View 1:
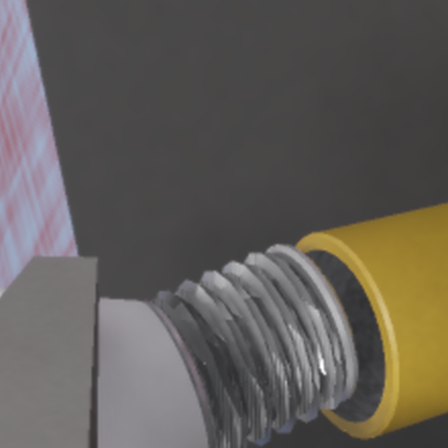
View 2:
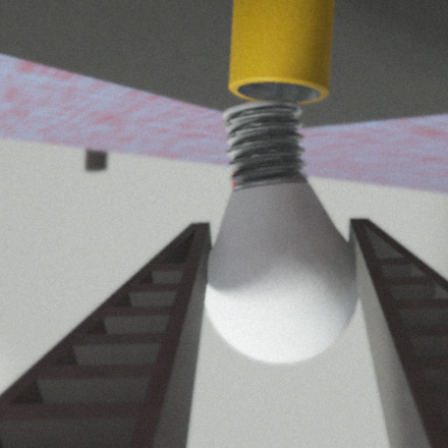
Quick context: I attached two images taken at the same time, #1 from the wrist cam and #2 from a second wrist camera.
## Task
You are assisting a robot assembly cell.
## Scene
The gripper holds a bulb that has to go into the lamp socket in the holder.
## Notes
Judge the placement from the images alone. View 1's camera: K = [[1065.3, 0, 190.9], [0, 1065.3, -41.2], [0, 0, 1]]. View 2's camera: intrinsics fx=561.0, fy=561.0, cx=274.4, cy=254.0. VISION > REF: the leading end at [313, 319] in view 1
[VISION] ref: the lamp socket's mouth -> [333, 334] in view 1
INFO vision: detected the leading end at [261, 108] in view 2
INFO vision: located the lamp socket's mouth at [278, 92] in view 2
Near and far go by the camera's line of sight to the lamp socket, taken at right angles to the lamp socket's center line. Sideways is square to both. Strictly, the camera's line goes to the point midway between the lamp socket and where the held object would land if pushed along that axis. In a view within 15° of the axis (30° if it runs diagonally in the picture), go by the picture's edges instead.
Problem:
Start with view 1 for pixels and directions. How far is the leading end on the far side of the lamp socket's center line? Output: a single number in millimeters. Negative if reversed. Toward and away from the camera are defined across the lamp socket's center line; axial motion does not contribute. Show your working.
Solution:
View 1: leading end at [313, 319], lamp socket at [333, 334]
View 2: leading end at [261, 108], lamp socket at [278, 92]
Let g be the gap along the axis, d the offset away from view 1's camera, and s the offset downward in view 1
s ≈ -1.9 mm
In view 1 it looks 1.6 mm out along the axis: 0.86 g + 0.51 d = 1.6
In view 2 it looks -3.5 mm across the axis (right is positive): 0.69 d + 0.72 s = -3.5
Solving: g = 3.7 mm, d = -3.1 mm
So: -3.1
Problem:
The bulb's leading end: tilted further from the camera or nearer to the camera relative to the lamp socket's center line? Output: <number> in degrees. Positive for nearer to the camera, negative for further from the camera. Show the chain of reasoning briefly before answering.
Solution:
If it were straight, the bulb would be seen about 60° from end-on
It's seen about 66° from end-on
Its tail end leans 66 - 60 = 6° further from the camera, so its leading end points nearer to the camera
So: 6
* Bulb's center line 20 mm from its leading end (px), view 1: [137, 400]
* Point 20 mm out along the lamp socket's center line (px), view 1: [163, 382]
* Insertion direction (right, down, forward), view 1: [0.89, -0.07, 0.45]
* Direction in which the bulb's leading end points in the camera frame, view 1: [0.88, -0.24, 0.41]
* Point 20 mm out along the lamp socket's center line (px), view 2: [273, 187]
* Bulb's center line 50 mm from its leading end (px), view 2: [288, 344]
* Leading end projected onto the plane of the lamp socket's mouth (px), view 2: [262, 90]
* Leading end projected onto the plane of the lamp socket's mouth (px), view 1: [342, 311]
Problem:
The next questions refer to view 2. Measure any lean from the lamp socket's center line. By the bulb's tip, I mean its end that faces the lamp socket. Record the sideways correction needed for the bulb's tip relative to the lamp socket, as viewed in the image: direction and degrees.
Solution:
Right, 10°
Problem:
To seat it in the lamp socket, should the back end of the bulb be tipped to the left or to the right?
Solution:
left
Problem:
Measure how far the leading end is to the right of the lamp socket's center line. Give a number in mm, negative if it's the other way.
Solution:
-3.5
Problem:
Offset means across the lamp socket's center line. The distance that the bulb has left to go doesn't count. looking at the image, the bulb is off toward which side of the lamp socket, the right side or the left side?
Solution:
the left side
